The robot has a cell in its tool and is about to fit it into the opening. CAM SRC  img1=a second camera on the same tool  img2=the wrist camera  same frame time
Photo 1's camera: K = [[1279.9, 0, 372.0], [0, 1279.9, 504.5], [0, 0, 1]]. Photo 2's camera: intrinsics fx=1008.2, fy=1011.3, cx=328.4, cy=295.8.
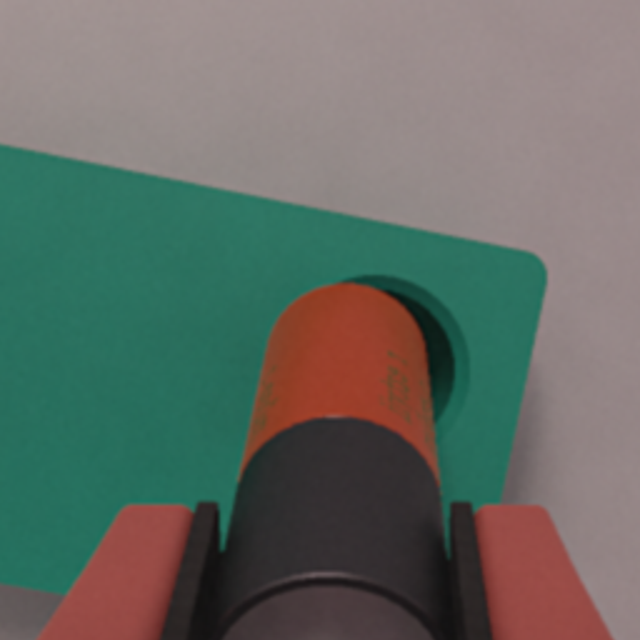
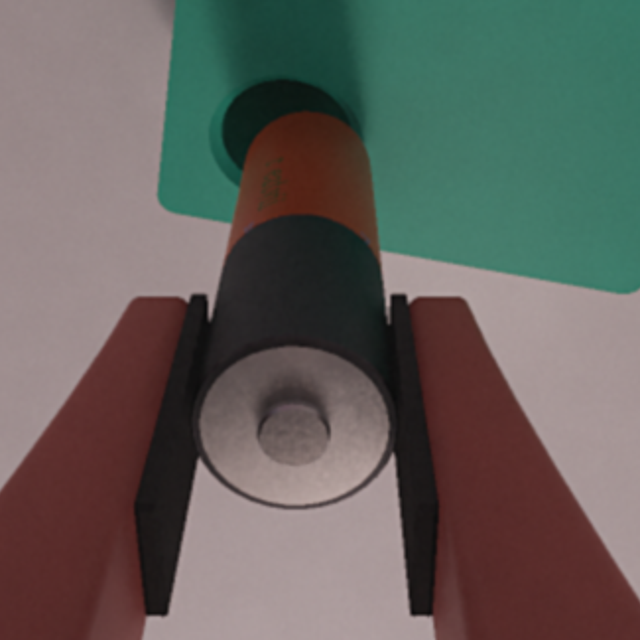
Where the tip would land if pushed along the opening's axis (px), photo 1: (344, 357)
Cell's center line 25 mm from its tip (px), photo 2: (304, 242)

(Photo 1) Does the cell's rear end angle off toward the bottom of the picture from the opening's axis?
Yes

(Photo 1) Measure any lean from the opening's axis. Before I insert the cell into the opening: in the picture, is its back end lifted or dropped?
Dropped
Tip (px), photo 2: (308, 172)

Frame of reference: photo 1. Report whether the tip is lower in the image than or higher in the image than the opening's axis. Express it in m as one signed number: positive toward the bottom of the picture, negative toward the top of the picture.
-0.0017

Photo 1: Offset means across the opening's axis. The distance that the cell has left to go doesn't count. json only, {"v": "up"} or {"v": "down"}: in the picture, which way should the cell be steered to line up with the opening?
{"v": "down"}
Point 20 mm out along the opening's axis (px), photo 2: (273, 231)
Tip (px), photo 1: (346, 360)
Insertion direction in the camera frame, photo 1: [-0.05, -0.17, 0.98]
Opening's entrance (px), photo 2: (285, 142)
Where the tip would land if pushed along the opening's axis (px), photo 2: (310, 153)
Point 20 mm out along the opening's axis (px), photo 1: (384, 384)
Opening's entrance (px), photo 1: (374, 372)

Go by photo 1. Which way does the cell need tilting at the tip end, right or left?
Left

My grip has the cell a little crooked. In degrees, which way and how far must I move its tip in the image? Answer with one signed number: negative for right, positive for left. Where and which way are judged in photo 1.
3°
